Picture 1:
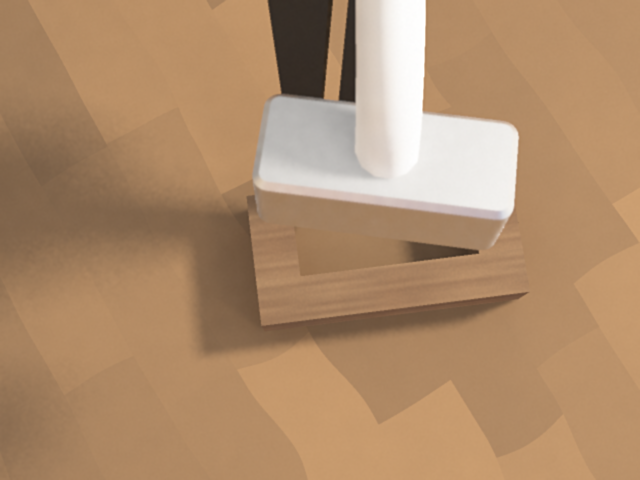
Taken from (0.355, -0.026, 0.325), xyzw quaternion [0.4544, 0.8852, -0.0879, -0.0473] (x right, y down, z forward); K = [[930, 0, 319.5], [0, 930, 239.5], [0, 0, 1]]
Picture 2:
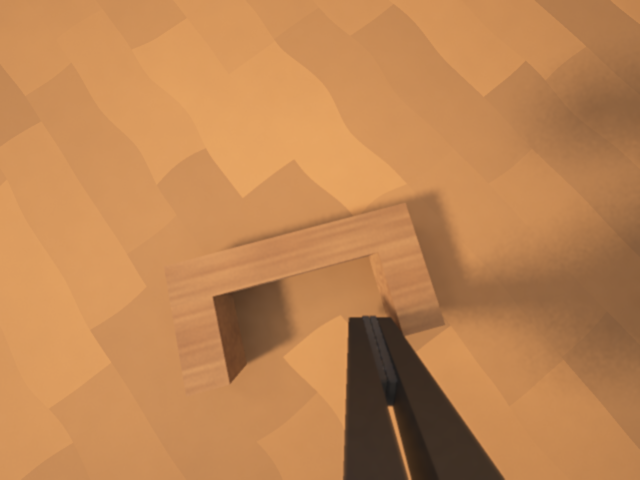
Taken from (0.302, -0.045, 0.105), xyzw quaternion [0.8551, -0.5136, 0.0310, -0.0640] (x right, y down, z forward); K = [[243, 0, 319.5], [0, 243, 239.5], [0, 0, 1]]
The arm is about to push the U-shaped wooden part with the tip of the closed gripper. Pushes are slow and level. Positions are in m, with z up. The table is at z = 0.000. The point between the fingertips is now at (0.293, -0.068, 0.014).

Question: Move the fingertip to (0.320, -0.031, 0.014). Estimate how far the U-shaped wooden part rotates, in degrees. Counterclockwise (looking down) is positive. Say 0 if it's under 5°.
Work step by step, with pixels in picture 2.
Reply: The push goes from (368, 325) to (311, 214).
In picture 2, it goes mostly up.
The center of mass is at (299, 277).
The push's line passes right of the center of mass.
Pushing up, right of the center of mass, turns it counterclockwise.
Answer: 26
